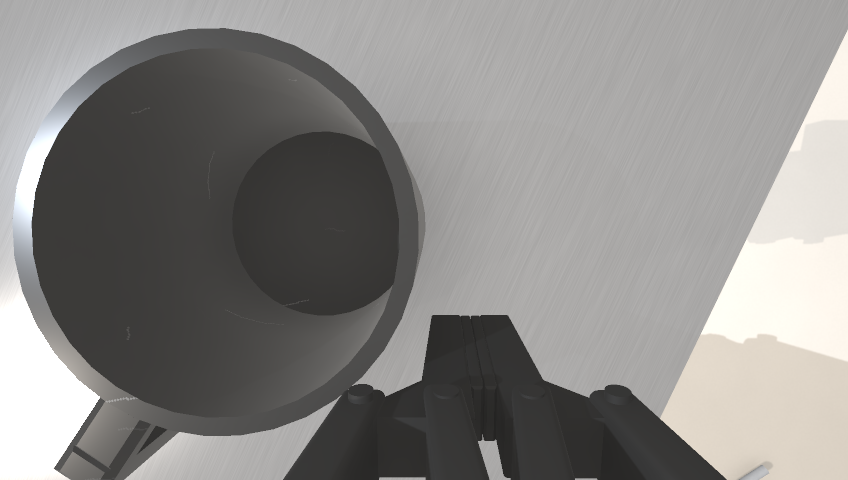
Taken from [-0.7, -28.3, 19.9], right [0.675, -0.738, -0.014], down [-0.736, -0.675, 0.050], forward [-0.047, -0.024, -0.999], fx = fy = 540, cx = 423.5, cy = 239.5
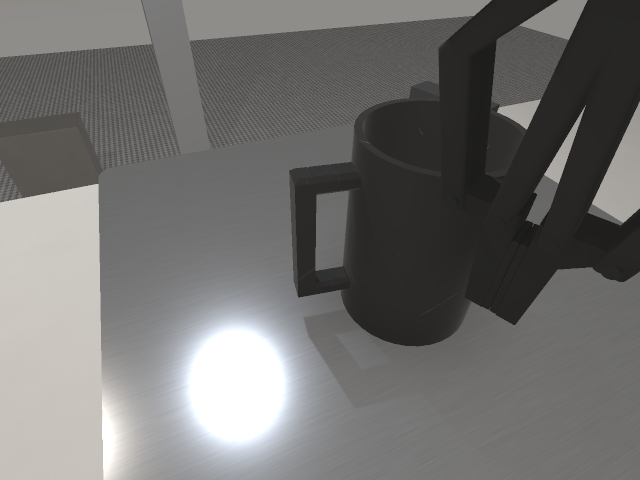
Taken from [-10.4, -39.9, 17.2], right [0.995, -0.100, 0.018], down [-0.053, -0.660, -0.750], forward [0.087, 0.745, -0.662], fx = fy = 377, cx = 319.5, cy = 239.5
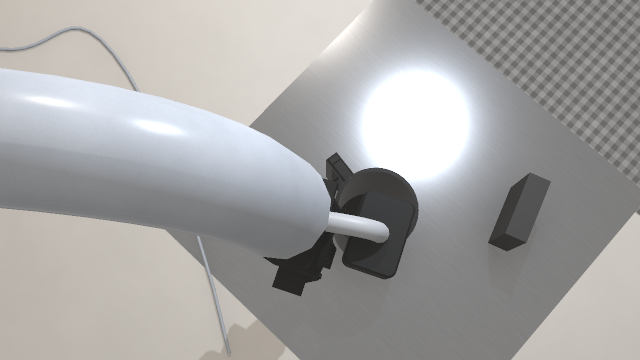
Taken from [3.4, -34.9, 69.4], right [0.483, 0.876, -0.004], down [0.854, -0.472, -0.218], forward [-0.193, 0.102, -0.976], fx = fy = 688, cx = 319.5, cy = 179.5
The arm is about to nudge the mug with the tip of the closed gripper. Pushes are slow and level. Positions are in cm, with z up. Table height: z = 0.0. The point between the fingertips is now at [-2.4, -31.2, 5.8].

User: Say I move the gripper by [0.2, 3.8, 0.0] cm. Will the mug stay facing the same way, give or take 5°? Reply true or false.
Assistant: false

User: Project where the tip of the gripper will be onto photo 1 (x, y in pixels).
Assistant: [368, 234]
